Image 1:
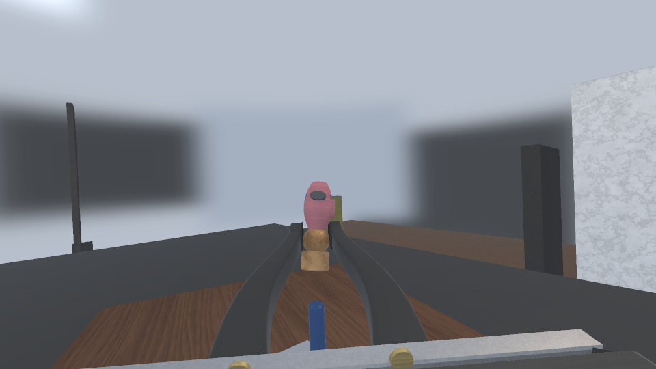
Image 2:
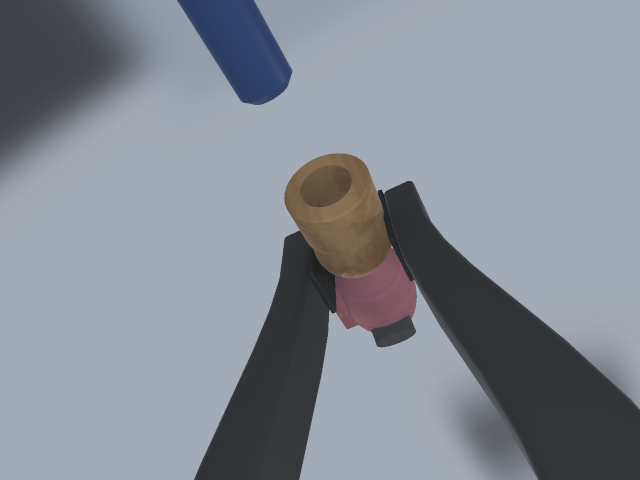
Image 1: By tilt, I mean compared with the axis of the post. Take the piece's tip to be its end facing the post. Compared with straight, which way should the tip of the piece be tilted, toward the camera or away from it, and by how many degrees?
Away from the camera, 14°

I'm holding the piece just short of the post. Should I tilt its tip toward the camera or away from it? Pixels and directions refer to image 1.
Away from the camera.

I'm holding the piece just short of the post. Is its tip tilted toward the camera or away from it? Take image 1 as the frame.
Toward the camera.

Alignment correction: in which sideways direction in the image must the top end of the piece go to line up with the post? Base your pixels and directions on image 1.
Left

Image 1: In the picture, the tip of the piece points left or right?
left

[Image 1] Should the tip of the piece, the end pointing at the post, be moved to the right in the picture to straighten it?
Yes
